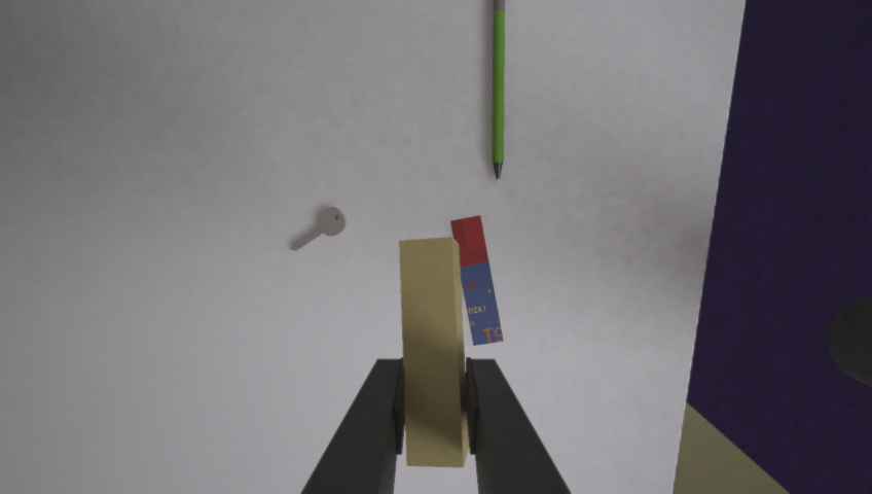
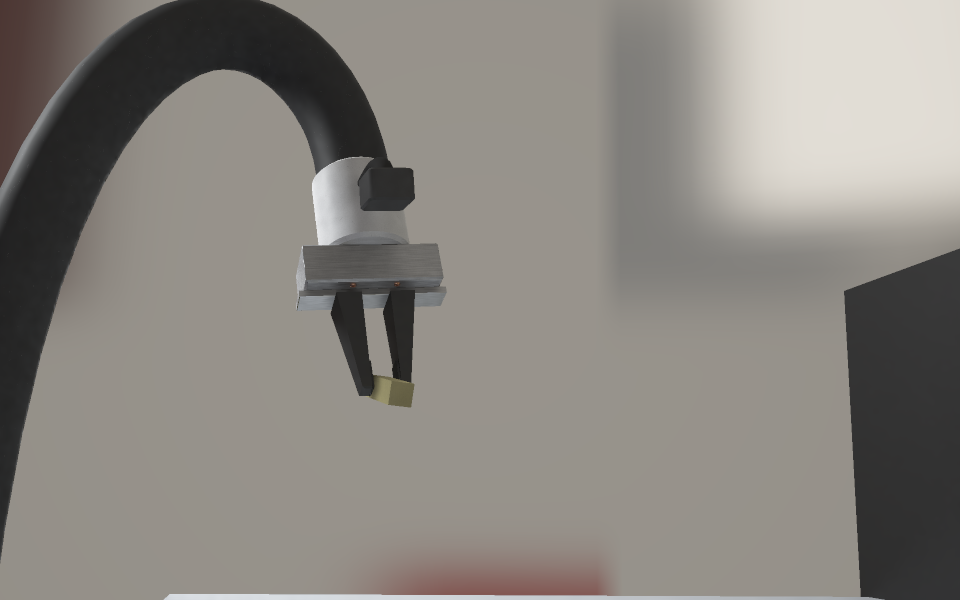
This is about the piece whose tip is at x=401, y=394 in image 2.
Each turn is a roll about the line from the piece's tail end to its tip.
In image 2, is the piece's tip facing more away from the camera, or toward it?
toward
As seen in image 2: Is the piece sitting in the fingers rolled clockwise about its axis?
yes
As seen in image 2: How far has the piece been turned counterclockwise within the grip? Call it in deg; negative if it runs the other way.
-10
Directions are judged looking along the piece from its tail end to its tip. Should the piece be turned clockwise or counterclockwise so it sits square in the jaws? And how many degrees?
10° clockwise
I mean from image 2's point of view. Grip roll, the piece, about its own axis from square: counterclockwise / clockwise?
clockwise
